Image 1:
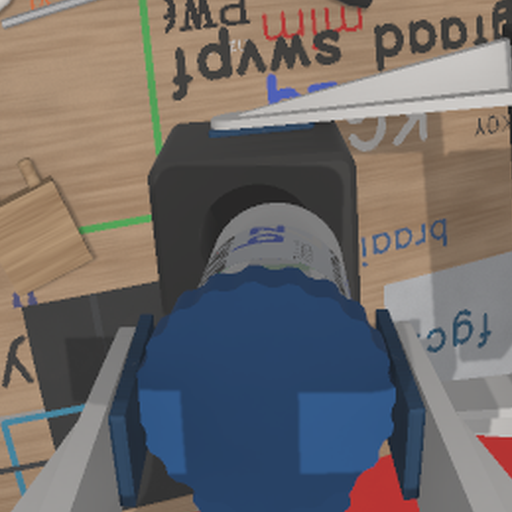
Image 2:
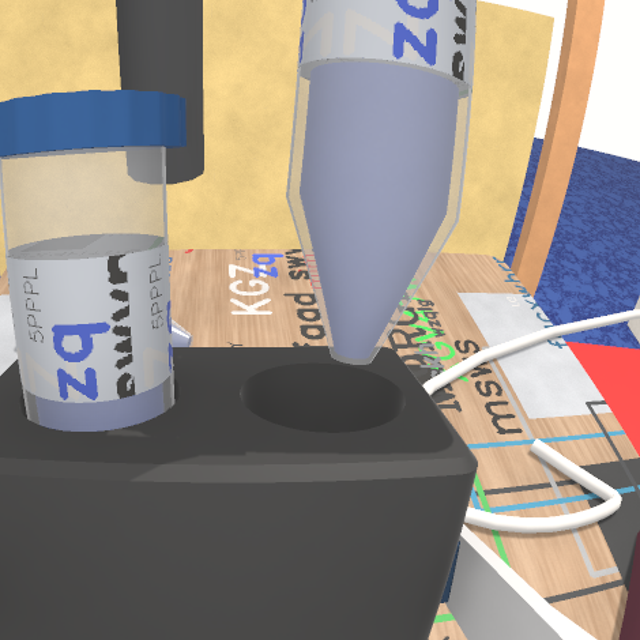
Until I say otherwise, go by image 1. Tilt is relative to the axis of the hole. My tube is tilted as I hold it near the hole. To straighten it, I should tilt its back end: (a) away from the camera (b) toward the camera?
a
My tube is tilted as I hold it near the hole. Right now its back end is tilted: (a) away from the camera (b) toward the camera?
b
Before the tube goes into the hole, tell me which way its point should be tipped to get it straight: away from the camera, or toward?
Toward
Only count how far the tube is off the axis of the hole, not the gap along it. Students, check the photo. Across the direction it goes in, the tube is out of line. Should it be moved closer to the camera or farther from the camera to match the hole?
Farther
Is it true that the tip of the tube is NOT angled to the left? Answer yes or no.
yes
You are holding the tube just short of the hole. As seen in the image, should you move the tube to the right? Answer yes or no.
No
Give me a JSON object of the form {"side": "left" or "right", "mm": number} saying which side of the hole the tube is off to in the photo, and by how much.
{"side": "right", "mm": 5}
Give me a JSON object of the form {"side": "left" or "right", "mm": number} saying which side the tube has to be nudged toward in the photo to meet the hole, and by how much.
{"side": "left", "mm": 5}
